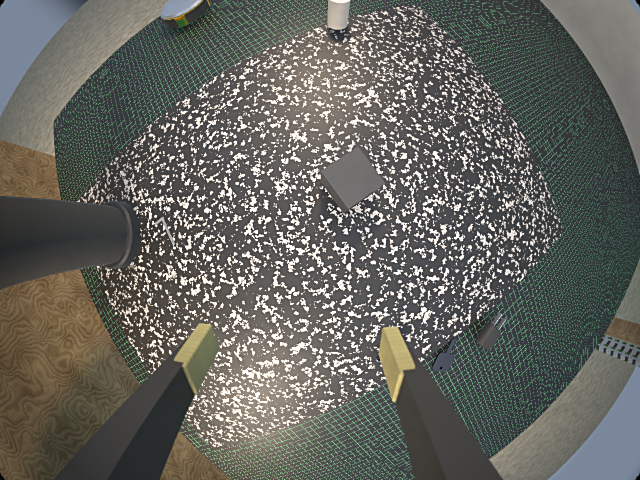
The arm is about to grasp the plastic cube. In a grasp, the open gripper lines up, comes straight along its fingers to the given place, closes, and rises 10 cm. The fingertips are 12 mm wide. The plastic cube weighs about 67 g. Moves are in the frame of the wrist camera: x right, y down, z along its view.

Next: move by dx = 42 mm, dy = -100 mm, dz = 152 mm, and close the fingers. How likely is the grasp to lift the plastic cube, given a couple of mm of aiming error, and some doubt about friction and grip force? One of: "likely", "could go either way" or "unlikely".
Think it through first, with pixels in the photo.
Open fingertips: (318, 181) and (384, 182)
Their height above the table: 14 mm
Way in: clear.
The fingers overlap it by 31 mm from their tips.
Width at the pads: 58 mm
Once gripped, the pads press on it head-on.
Weight: about 67 g
Center of mass: (350, 182)
The pads can hold that.
Answer: likely
